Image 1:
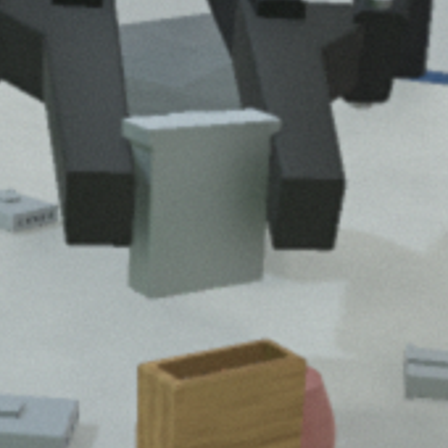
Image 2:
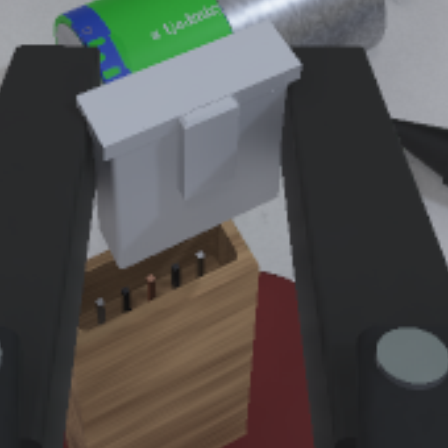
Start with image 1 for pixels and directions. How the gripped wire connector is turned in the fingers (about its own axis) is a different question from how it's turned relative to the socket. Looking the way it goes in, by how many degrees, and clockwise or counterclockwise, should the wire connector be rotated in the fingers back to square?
It should be rotated 27.1° clockwise back to square.

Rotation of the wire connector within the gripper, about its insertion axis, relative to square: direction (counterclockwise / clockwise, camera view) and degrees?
counterclockwise, 27.1°

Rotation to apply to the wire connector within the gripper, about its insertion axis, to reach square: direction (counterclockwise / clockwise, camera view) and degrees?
clockwise, 27.1°

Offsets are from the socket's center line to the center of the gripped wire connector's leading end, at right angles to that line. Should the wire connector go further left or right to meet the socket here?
right

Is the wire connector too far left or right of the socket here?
left

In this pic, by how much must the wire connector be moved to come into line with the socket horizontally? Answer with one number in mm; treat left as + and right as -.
-4.1 mm

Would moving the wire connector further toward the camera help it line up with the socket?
No

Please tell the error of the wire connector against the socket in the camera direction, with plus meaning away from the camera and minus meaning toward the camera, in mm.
-1.0 mm
